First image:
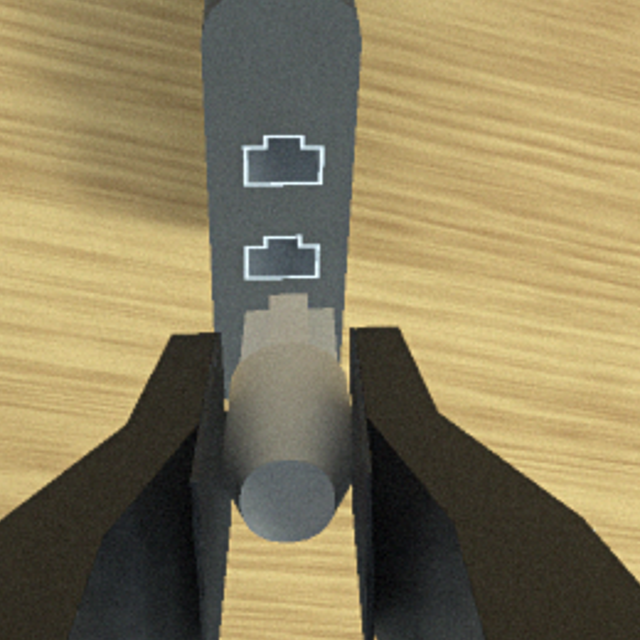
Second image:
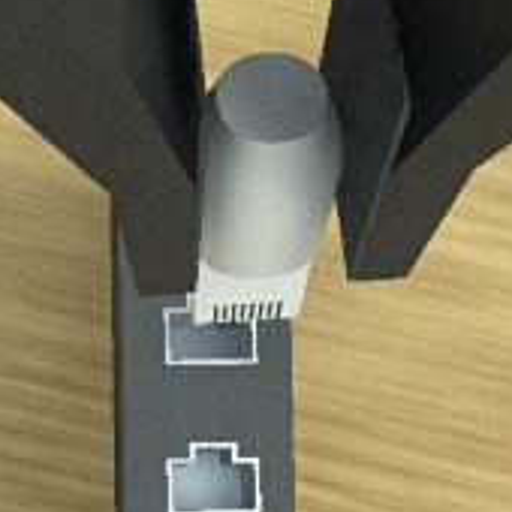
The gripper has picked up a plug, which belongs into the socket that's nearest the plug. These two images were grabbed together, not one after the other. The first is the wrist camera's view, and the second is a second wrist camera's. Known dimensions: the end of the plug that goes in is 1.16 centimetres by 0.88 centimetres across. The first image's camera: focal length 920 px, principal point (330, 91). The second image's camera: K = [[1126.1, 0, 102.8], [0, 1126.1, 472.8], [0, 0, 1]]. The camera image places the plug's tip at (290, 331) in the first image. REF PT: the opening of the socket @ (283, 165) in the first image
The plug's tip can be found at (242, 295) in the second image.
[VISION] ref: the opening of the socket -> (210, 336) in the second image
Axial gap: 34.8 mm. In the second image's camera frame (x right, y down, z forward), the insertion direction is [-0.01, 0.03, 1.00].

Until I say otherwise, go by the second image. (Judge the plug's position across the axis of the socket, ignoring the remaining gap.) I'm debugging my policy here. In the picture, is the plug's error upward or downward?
Downward
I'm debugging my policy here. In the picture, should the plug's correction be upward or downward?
Upward
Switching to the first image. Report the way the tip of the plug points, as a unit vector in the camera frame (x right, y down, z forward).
[-0.03, -0.25, 0.97]
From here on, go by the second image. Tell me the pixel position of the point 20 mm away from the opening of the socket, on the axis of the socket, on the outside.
(227, 312)
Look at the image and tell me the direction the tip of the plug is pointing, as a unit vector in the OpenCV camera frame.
[0.04, 0.36, 0.93]
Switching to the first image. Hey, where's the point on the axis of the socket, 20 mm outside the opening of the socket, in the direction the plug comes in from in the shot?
(287, 250)
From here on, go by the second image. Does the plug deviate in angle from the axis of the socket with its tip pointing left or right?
Right
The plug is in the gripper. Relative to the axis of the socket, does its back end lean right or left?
Left
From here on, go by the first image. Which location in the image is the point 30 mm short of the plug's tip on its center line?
(288, 477)
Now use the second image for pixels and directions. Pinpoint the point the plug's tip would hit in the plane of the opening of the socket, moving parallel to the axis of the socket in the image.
(210, 340)
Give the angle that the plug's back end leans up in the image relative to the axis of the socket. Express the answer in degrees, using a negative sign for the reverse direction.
19
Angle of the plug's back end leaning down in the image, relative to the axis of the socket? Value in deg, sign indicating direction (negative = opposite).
-19
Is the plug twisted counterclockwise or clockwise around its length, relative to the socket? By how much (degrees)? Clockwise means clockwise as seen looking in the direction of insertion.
Counterclockwise, 2 degrees
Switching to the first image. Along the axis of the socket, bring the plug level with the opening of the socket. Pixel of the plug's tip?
(282, 169)
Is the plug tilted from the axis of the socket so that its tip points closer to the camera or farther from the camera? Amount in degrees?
Farther, 19 degrees
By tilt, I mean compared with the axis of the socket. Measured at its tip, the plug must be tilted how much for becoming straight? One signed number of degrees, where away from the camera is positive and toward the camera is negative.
-19°
